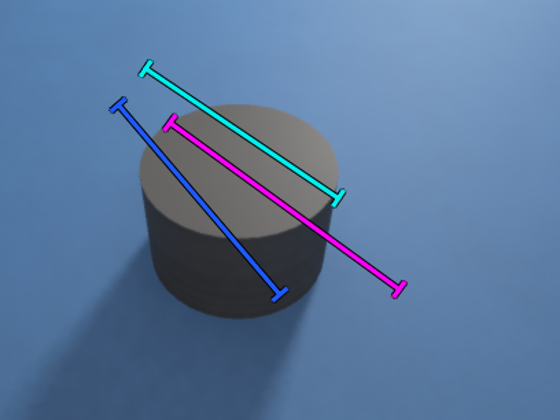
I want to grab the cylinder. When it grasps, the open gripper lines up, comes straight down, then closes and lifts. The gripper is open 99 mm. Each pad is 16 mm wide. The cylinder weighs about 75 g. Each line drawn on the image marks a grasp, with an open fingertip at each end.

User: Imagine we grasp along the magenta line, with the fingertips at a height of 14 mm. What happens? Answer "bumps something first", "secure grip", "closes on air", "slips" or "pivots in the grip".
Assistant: secure grip
